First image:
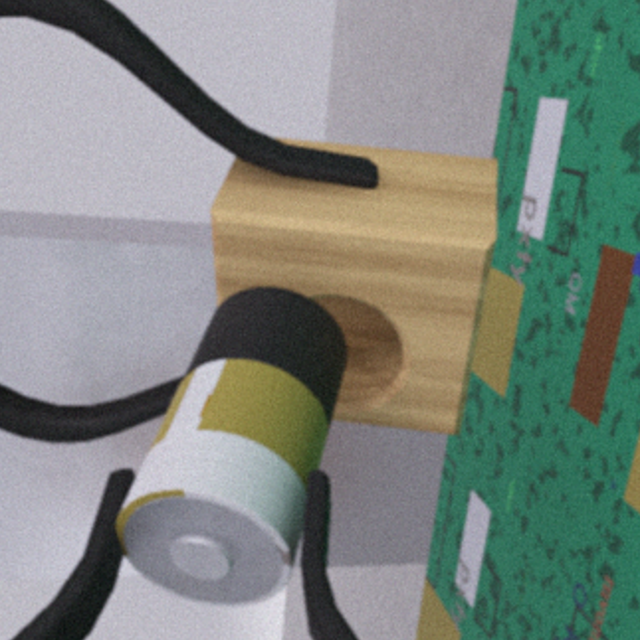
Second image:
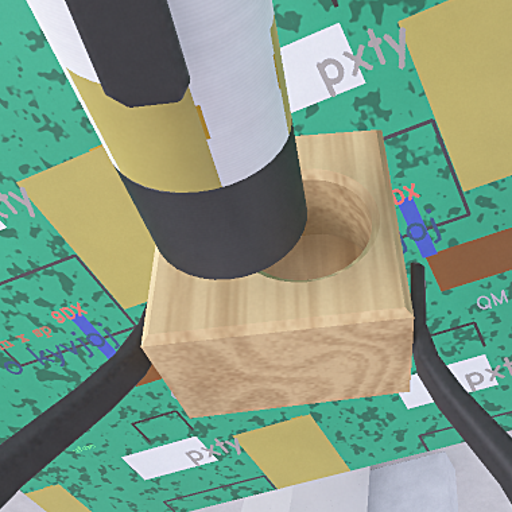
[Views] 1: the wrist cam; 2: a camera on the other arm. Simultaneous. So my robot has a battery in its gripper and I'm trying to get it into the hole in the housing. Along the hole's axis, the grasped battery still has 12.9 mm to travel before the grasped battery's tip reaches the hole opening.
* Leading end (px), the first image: (278, 345)
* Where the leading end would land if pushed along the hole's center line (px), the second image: (246, 263)
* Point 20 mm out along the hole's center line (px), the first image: (321, 422)
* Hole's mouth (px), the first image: (336, 357)
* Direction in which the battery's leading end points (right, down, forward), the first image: [0.16, -0.70, 0.70]
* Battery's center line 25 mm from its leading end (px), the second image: (193, 103)
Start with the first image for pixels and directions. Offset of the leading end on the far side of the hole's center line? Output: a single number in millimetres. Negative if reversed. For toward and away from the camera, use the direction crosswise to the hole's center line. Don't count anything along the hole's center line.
-9.4
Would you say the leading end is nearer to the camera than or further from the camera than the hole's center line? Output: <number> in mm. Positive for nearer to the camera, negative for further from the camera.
9.4
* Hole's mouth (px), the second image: (305, 221)
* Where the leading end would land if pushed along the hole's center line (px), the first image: (290, 305)
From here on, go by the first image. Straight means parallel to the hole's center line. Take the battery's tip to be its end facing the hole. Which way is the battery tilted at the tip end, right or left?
Right
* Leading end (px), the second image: (232, 218)
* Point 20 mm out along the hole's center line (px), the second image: (291, 145)
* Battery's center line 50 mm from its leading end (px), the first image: (202, 554)
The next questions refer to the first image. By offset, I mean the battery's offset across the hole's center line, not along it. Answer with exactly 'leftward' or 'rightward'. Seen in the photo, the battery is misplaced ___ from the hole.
leftward
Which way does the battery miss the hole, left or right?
left
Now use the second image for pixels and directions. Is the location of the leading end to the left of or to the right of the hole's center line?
Left
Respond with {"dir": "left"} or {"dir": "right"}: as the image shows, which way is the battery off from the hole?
{"dir": "left"}
